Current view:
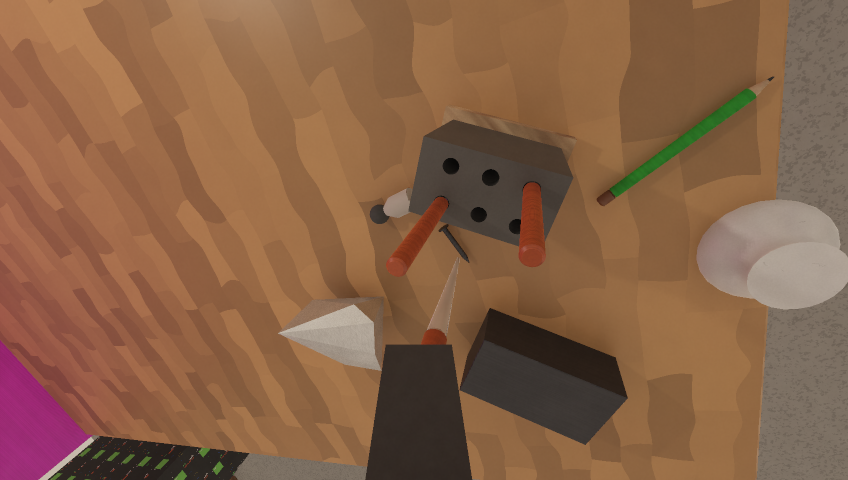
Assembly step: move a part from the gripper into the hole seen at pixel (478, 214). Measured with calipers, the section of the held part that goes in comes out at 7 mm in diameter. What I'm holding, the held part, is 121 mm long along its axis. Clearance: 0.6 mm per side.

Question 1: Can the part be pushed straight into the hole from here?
Not yet. Tilt the part's rear end 3° left, pivoting on its tip. Move the part 1 mm right and 14 mm to the near side. Then slide it straight in.
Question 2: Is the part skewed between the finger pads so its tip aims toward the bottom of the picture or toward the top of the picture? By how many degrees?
7° up
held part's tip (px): (458, 258)
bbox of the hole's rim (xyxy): [470, 207, 486, 222]
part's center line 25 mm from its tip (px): (449, 288)
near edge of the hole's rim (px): (481, 207)
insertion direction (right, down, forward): [0.29, -0.42, 0.86]
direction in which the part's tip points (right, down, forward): [0.24, -0.43, 0.87]
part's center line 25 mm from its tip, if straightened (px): (446, 287)
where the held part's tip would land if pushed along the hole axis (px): (466, 237)
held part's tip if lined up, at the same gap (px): (471, 234)
